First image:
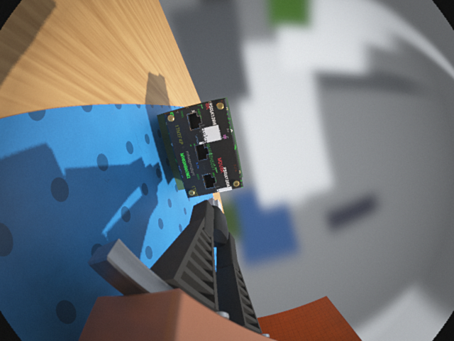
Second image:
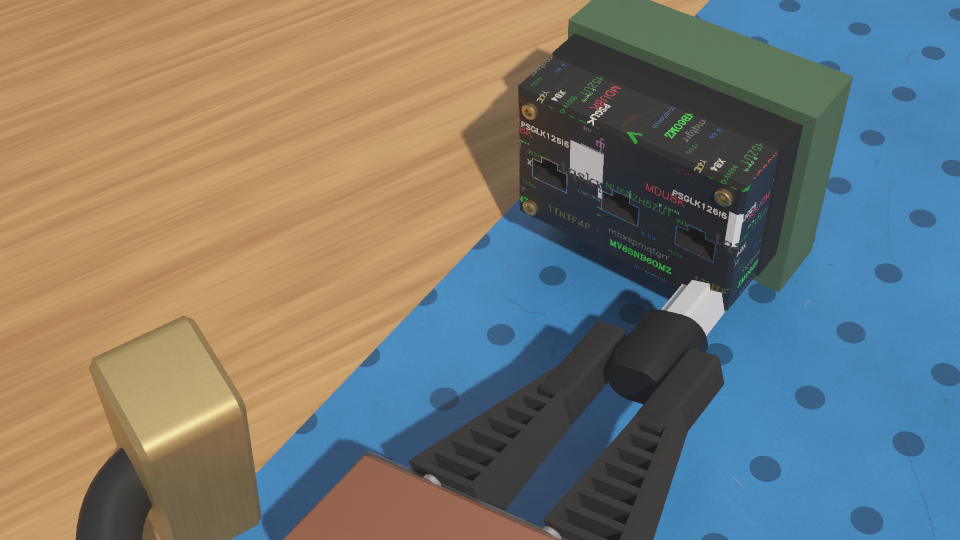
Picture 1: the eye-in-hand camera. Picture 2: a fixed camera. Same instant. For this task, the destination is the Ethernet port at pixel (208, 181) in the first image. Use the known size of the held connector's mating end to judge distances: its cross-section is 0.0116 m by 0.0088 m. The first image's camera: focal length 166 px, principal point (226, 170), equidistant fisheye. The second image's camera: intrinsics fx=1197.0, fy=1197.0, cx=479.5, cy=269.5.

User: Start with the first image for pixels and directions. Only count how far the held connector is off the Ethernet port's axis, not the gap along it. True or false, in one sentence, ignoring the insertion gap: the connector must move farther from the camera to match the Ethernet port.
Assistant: False, it must not move farther from the camera.

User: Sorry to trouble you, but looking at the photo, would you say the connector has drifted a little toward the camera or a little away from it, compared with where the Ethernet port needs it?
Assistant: away

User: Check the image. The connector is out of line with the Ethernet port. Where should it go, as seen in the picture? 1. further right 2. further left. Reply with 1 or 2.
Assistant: 2

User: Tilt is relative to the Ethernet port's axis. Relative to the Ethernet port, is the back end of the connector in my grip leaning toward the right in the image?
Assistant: Yes

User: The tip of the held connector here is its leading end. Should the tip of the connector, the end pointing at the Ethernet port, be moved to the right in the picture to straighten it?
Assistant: Yes

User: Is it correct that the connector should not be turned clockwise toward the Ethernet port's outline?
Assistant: No

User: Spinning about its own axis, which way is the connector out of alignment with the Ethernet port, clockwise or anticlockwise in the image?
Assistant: It's out anticlockwise.

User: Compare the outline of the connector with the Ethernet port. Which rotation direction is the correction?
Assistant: Clockwise
